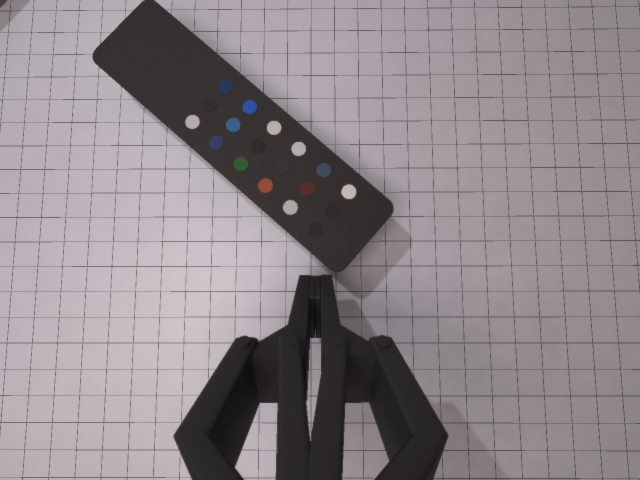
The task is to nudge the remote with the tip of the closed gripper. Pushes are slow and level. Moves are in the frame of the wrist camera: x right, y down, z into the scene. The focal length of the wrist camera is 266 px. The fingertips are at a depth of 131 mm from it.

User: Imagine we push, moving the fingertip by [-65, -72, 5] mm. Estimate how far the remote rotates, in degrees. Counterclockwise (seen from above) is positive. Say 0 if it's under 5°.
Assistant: 0
